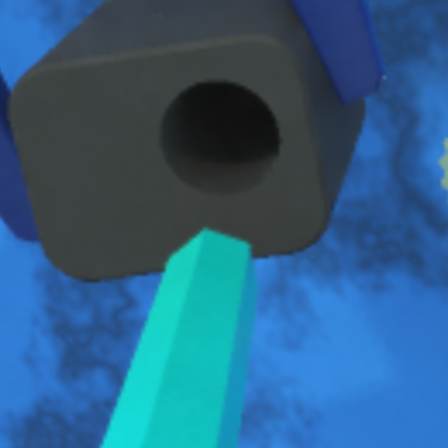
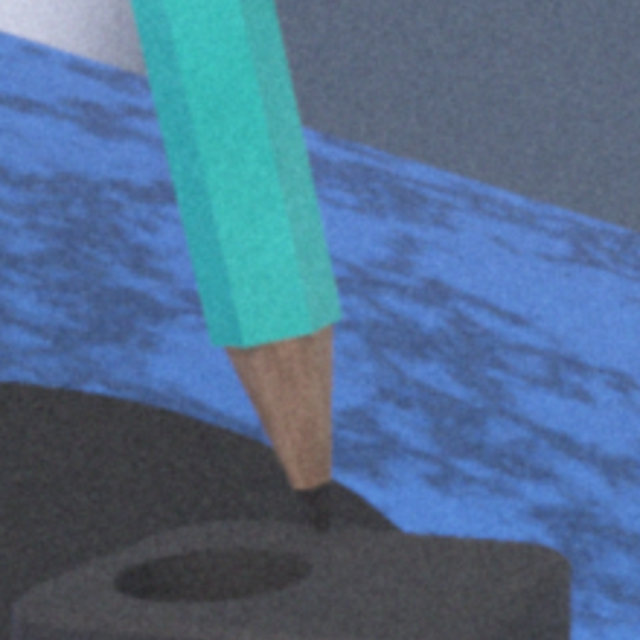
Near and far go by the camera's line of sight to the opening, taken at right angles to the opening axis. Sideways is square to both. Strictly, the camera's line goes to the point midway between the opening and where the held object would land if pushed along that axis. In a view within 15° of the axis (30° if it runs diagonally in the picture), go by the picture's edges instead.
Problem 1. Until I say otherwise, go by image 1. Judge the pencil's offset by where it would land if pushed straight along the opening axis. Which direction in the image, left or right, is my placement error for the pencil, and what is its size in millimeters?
Right, 6.3 mm
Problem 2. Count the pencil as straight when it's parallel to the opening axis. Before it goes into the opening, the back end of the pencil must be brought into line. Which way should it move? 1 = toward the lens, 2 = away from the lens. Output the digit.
2
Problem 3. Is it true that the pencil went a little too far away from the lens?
Yes
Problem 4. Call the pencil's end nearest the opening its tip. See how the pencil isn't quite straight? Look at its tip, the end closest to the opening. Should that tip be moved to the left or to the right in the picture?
Right
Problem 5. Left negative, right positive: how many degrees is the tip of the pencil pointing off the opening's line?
-2°
